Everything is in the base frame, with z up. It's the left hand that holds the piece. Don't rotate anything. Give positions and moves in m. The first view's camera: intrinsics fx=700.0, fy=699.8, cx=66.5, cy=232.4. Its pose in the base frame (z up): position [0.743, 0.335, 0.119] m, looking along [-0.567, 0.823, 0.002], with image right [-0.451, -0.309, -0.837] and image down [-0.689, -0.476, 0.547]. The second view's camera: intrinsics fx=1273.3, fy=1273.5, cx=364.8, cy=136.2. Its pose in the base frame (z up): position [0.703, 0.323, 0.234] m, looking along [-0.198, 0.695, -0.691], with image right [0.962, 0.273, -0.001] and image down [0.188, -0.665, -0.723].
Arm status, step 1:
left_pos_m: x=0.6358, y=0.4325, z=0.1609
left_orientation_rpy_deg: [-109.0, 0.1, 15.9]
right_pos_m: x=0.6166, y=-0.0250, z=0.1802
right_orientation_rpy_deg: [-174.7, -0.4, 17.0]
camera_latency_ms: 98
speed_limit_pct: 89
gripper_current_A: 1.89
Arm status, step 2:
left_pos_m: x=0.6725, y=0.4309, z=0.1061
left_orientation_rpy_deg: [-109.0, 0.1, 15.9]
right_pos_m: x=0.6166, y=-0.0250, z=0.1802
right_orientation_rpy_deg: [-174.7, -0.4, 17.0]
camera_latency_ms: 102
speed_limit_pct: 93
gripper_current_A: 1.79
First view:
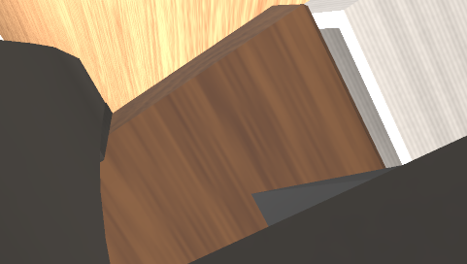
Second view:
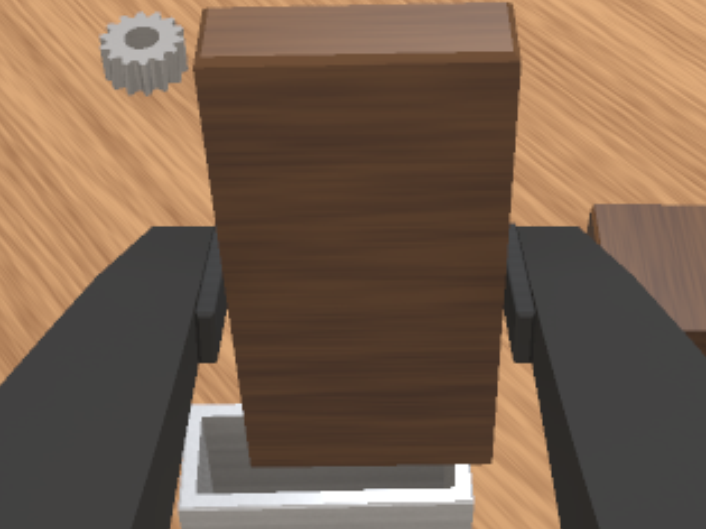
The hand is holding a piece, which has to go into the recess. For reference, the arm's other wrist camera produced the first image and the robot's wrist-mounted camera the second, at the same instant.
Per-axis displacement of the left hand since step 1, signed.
x=0.0367, y=-0.0016, z=-0.0548

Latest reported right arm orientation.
[-174.7, -0.4, 17.0]

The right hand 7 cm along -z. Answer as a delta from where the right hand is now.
x=0.0000, y=0.0000, z=-0.0700
